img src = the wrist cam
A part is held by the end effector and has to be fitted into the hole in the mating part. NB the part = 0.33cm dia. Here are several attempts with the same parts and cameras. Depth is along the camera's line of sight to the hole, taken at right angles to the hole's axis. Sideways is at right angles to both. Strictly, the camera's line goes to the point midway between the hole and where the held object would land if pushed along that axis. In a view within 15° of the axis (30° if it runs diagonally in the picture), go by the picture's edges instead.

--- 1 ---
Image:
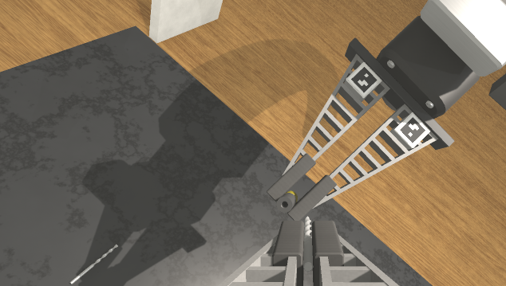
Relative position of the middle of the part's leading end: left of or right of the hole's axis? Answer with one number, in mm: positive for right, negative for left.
18.4
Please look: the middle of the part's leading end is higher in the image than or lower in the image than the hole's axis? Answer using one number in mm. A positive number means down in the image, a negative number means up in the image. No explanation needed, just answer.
0.7

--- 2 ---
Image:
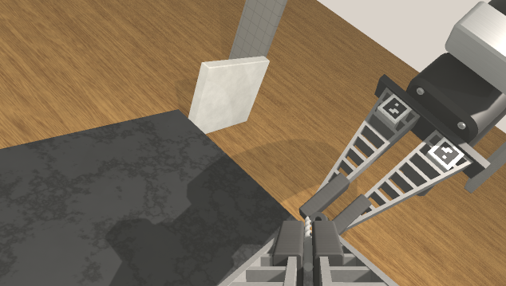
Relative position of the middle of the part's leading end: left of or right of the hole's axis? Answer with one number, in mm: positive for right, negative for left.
-1.6
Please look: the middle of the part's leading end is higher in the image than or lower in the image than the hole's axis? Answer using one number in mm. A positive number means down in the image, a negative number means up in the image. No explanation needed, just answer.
1.4

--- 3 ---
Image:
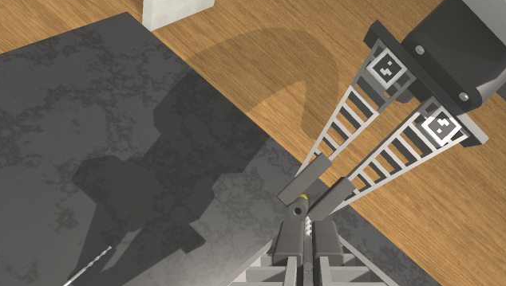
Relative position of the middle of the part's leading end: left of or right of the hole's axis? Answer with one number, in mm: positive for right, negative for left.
6.8

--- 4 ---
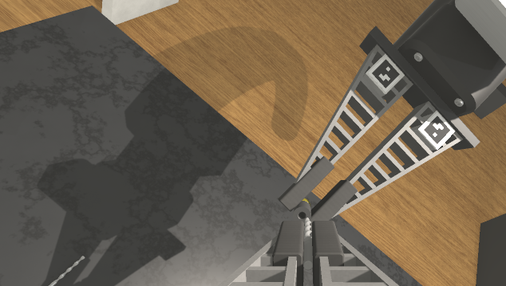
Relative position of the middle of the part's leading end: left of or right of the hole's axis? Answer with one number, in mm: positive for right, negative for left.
3.2
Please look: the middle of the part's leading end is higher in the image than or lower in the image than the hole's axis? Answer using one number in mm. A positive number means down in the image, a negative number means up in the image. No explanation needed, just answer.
-0.2

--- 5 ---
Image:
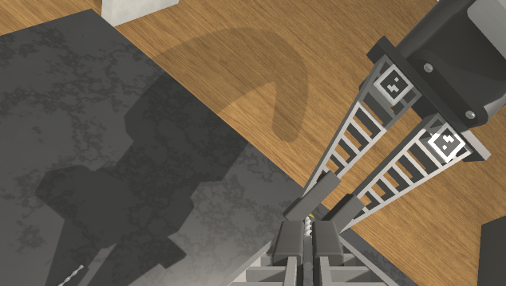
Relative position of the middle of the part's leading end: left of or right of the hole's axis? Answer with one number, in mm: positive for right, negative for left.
0.2
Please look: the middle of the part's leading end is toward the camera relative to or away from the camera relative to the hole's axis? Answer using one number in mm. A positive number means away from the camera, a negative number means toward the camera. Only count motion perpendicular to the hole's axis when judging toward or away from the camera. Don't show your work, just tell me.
-7.8

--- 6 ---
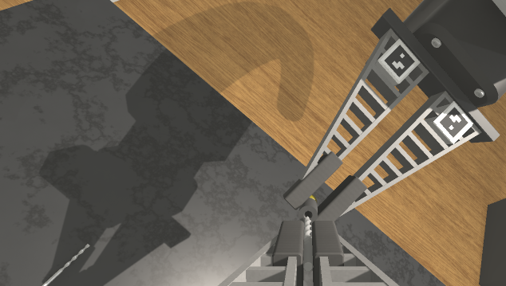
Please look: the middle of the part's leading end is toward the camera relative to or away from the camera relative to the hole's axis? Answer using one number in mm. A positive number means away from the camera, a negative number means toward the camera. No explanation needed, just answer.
1.9

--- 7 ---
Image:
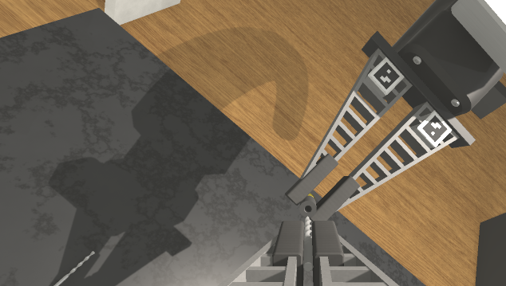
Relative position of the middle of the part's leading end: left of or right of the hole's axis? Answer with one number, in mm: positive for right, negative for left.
0.0
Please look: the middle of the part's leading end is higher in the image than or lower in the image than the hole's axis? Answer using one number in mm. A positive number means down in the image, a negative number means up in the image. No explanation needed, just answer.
0.0

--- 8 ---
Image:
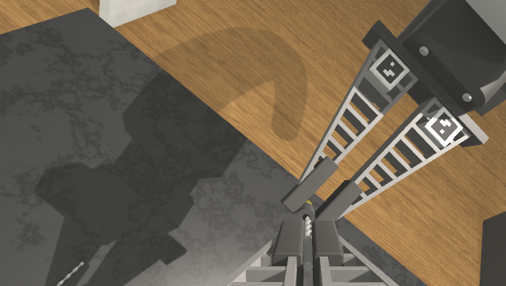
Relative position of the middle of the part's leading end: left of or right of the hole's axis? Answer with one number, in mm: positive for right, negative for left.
1.2
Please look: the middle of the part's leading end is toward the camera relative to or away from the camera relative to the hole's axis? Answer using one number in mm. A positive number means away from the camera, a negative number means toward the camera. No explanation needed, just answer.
-0.3
